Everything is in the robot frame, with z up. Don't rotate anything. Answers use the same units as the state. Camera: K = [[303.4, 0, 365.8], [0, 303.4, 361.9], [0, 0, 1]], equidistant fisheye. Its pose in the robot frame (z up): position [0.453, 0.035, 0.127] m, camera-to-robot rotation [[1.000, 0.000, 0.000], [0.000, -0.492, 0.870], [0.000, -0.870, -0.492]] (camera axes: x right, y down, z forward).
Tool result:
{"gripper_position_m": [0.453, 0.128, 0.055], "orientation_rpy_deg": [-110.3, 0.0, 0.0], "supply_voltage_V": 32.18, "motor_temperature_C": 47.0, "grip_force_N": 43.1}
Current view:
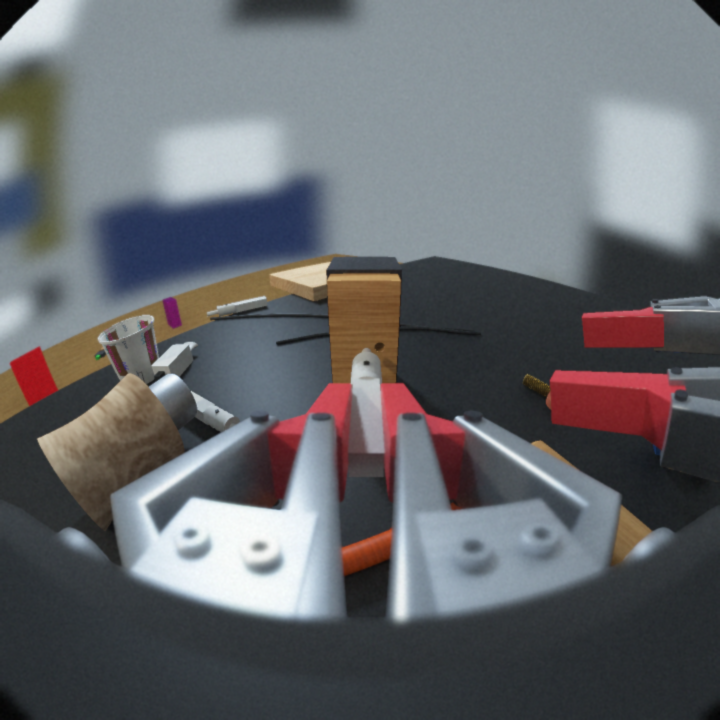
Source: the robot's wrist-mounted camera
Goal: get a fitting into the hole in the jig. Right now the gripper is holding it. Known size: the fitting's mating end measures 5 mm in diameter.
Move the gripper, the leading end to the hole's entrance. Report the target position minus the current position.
[0.007, 0.008, -0.001]
